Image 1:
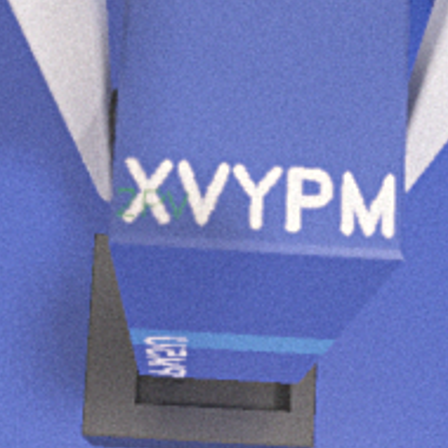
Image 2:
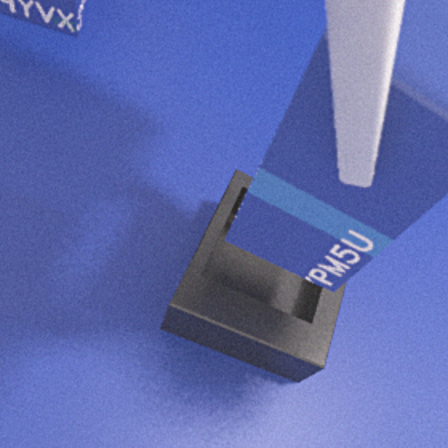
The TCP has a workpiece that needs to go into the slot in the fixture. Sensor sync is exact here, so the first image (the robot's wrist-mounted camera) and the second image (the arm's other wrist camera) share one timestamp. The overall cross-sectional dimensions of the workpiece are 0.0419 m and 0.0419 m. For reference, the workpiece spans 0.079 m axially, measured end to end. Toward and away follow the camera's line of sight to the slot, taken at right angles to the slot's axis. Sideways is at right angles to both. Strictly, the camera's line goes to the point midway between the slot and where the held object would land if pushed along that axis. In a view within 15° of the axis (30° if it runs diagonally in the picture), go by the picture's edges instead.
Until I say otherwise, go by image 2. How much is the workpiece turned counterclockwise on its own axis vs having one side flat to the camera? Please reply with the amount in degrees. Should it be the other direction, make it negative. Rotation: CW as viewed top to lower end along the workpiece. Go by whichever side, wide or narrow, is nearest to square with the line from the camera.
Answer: 12

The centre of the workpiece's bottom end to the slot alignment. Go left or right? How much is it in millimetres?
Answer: Right, 0.3 mm
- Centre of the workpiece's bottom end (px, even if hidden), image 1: (222, 303)
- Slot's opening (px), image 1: (216, 331)
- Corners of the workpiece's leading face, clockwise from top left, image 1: (152, 227), (299, 236), (293, 380), (143, 372)
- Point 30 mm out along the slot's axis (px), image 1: (224, 296)
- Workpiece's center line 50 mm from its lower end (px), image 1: (241, 210)
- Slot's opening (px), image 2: (276, 253)
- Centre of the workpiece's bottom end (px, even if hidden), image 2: (296, 223)
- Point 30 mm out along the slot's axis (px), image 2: (303, 215)
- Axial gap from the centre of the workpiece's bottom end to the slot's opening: 23.8 mm
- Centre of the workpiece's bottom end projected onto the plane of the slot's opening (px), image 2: (275, 252)
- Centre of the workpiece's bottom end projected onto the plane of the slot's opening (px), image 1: (216, 330)

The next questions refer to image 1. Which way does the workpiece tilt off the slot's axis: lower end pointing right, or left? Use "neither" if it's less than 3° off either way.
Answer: neither
